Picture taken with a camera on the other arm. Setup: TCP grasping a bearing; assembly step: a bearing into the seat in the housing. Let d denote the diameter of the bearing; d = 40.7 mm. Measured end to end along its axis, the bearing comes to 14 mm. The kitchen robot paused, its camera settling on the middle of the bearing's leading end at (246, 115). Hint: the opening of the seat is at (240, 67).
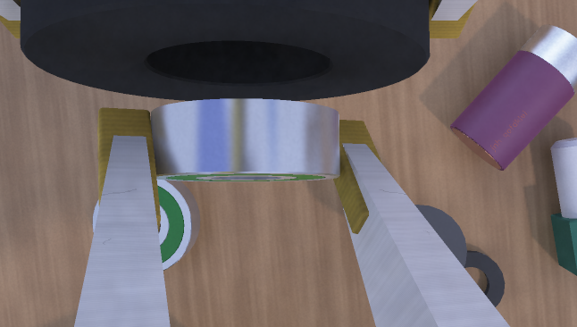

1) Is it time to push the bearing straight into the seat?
No. Move the bearing 1.4 mm to the left and 4.7 mm away from the viewer. Then slide it straight in.
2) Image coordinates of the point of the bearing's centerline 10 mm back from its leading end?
(246, 161)
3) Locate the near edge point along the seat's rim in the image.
(239, 41)
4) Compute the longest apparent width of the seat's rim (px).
183
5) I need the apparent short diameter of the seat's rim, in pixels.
44
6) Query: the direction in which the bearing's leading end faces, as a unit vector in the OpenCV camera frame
[-0.01, -1.00, 0.05]
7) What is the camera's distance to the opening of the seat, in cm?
13.4 cm
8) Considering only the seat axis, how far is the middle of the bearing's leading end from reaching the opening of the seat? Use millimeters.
11.8 mm
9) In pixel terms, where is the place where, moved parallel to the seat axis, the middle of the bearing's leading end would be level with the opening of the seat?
(246, 62)
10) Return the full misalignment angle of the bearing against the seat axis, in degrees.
0
